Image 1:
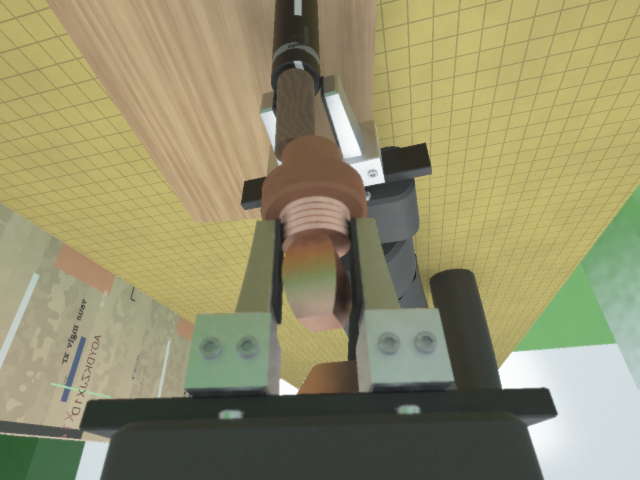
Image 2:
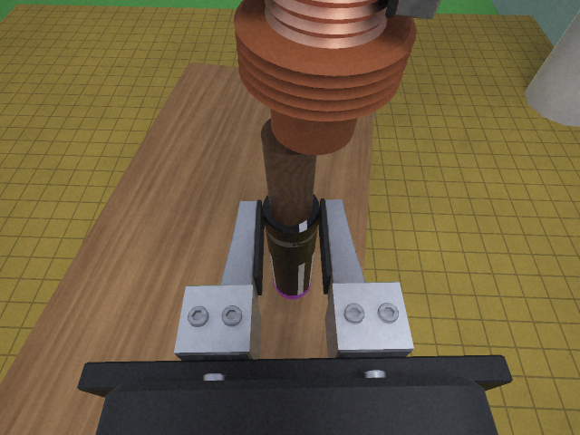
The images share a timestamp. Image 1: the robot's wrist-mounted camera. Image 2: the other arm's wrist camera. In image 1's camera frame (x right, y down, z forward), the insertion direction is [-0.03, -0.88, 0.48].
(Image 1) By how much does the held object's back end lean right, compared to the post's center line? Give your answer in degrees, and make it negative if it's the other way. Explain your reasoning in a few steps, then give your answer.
Leading end at [311, 157]
50 mm back along its center line: [319, 288]
If it were straight, that would be at [313, 292]
The difference has a component of 5.5 px right
At about 3.55 px/mm, that's 5.5 / 3.55 = 1.5 mm
Its back end leans asin(1.5 / 50) = 2° that way, so its leading end points left
Answer: 2
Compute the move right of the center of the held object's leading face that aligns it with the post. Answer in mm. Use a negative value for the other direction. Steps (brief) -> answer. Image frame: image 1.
Leading end at [311, 157], post at [295, 152]
Gap along the axis ≈ 3.2 mm
Pushed straight on, it lands at [310, 150]
Its miss has a component of 15.7 px right
Scale that way ≈ 2.82 px/mm
Offset = 15.7 / 2.82 = 5.6 mm
Answer: -5.6
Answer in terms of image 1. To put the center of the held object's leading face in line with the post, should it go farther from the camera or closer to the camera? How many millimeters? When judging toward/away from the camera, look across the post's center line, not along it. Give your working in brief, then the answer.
Image 1: leading end at [311, 157], post at [295, 152]
Image 2: leading end at [312, 125], post at [289, 133]
Let g be the gap along the axis, d the offset away from image 1's camera, and s the offset to the right in image 1
s ≈ 5.6 mm
In image 1 it looks 1.4 mm out along the axis: 0.74 g + 0.67 d - 0.02 s = 1.4
In image 2 it looks 1.8 mm out along the axis: 0.69 g - 0.68 d - 0.23 s = 1.8
Solving: g = 3.2 mm, d = -1.3 mm
Answer: Farther, 1.3 mm
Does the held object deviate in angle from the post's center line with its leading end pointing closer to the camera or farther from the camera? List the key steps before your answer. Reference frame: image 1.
Leading end at [311, 157]
50 mm back along its center line: [319, 288]
If it were straight, that would be at [313, 292]
The difference has a component of 3.6 px closer to the camera
At about 1.29 px/mm, that's 3.6 / 1.29 = 2.8 mm
Its back end leans asin(2.8 / 50) = 3° that way, so its leading end points farther from the camera
Answer: Farther
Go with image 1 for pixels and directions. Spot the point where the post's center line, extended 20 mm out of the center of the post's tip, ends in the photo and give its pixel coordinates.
[294, 199]
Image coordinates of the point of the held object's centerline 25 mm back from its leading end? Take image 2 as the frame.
[324, 20]
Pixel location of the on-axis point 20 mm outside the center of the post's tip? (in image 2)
[288, 62]
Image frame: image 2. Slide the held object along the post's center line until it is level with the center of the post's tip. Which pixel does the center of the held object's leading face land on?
[312, 134]
